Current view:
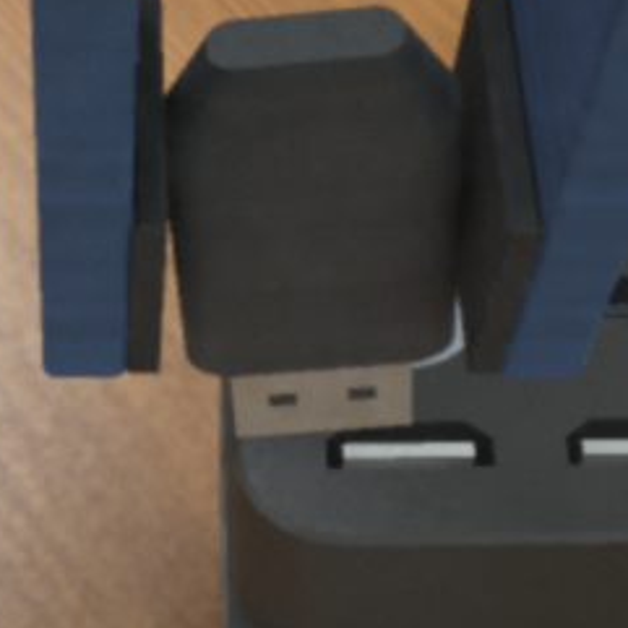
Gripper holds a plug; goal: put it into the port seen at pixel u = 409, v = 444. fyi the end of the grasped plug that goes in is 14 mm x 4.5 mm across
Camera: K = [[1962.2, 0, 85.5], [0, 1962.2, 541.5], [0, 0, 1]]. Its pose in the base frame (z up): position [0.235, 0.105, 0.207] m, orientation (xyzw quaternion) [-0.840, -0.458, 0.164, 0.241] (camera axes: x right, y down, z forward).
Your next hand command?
Swing the plug's back end 5° right and 4° toward the camera, pivoting on its tip. Shift the plug 7.5 mm right and 5.2 mm away from the camera. Then slide it straight in.
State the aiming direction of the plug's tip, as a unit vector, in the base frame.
[0.11, 0.01, -0.99]
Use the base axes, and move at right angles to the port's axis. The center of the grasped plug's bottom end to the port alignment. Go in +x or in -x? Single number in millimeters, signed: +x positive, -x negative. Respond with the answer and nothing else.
+1.0
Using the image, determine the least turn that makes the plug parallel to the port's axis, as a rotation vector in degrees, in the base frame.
[-1, 6, 0]
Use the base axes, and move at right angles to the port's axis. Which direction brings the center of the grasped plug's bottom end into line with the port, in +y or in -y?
+y
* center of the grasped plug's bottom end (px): (322, 412)
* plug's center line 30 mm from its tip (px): (308, 120)
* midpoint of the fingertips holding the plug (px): (304, 249)
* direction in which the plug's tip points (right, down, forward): [0.12, 0.62, 0.77]
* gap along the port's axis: 10.2 mm
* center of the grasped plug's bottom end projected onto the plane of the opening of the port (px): (316, 485)
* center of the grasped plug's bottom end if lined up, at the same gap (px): (419, 370)
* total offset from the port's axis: 9.1 mm
